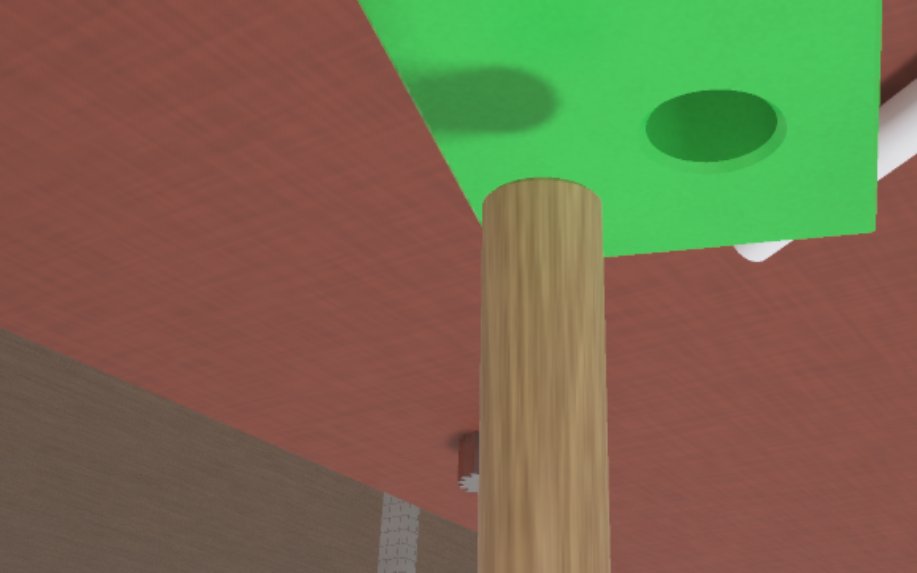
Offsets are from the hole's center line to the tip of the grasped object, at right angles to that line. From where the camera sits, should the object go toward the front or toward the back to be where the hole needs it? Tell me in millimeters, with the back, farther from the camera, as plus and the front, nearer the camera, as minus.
+6.2 mm

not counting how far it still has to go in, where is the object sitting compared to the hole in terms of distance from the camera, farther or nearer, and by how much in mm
nearer, 6.2 mm

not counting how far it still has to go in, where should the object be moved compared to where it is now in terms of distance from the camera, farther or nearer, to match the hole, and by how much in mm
farther, 6.2 mm

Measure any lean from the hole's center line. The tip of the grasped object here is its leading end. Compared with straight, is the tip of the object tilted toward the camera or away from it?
The tip is tilted 6° toward the camera.

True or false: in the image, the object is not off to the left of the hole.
False

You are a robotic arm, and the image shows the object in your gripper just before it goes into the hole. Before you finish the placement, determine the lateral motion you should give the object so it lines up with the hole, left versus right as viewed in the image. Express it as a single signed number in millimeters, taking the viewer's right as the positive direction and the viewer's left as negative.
+17.9 mm
